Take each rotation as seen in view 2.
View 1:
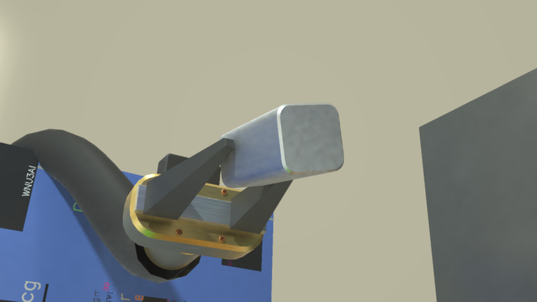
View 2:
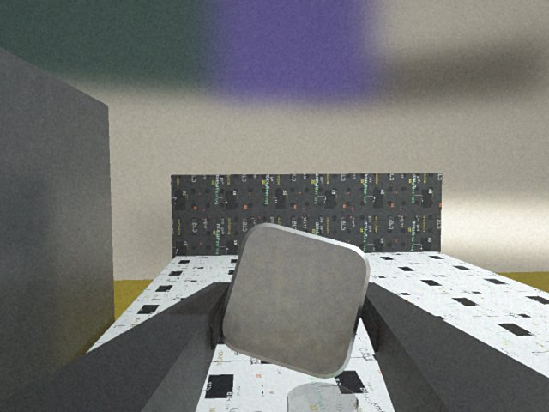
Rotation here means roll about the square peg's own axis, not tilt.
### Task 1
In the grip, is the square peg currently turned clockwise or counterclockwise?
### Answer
Clockwise

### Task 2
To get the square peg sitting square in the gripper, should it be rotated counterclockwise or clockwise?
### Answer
Counterclockwise
